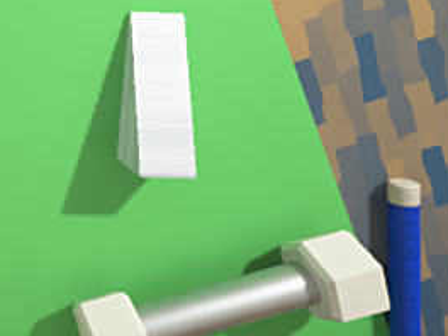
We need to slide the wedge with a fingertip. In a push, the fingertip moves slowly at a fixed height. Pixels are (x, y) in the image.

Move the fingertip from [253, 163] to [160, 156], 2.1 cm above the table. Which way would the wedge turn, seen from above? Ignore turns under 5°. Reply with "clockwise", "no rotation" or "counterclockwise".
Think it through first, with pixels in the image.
In the image, it goes mostly left.
The center of mass is at [155, 111]. Projected to the push's height, it's at [162, 115].
The push's line passes below the center of mass.
Pushing left, below the center of mass, turns it clockwise.
Answer: clockwise
